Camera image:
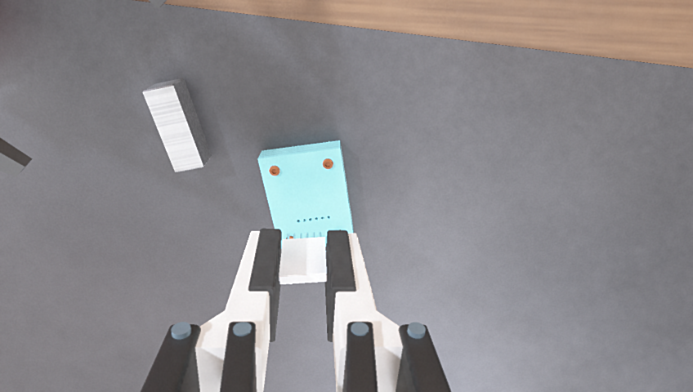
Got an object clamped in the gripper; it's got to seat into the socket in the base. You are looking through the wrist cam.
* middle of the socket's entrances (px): (313, 219)
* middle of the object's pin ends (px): (304, 233)
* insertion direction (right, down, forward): [0.00, -0.45, 0.89]
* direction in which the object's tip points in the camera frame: [-0.07, -0.44, 0.89]
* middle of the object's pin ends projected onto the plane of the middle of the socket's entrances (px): (305, 224)
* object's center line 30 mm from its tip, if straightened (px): (297, 279)
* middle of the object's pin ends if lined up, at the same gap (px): (312, 228)

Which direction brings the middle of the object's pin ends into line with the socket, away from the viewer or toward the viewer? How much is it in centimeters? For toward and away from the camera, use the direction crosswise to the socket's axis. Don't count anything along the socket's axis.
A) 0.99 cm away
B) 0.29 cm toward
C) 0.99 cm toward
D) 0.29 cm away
B

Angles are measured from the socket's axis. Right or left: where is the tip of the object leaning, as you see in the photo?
left

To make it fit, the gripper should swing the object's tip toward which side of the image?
Right

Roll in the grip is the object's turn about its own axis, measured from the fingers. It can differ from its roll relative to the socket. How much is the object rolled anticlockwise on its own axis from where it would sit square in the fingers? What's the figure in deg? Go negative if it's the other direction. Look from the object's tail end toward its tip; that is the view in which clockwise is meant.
+5

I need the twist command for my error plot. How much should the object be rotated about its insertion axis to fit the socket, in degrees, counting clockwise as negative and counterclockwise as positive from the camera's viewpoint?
6°

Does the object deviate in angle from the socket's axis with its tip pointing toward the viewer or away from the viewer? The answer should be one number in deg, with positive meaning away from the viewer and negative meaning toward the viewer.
+1
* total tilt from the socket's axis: 4 degrees
